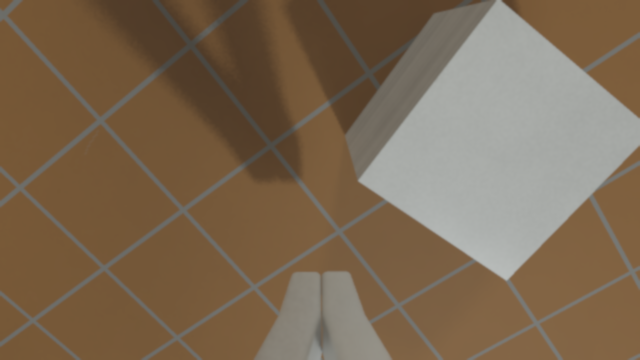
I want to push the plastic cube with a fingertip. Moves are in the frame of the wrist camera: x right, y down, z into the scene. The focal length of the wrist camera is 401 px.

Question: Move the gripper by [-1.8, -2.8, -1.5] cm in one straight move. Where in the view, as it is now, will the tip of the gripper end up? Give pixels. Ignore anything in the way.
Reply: [244, 190]

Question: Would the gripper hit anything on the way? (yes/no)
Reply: no
